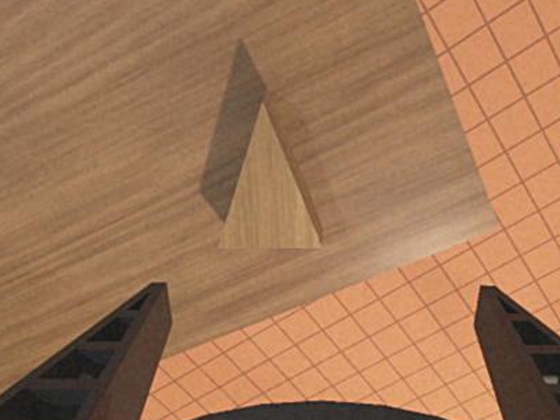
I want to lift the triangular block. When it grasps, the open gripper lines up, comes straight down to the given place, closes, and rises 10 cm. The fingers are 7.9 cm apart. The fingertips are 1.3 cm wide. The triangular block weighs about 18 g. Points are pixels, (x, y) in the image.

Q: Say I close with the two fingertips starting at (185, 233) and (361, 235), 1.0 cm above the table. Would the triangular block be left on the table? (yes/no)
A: no
